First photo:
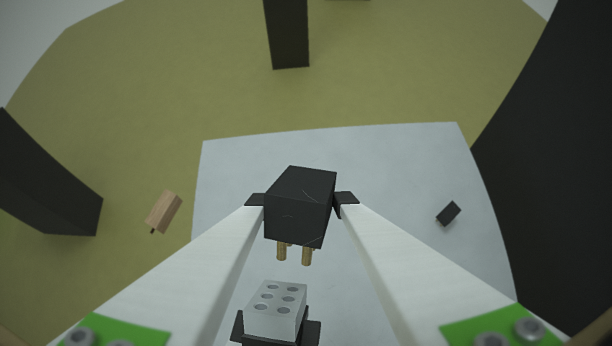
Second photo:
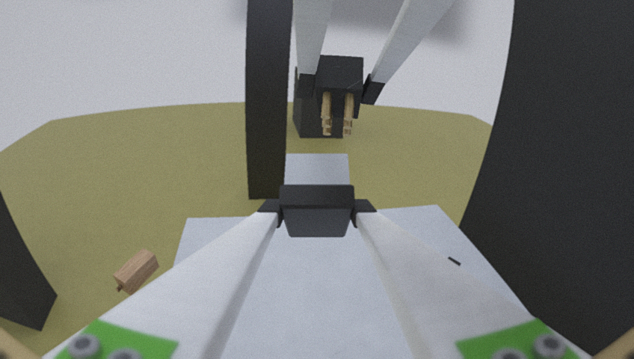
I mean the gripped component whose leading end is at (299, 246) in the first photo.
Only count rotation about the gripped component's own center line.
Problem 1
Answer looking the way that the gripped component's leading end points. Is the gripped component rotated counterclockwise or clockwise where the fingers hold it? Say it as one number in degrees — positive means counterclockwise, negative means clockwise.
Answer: -13.7
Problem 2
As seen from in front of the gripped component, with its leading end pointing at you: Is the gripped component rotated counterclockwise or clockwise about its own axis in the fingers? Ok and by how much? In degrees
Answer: 13.7 degrees counterclockwise
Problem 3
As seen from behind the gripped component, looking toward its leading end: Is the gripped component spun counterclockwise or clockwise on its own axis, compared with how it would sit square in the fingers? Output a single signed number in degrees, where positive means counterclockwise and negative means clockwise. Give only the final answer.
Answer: -13.7
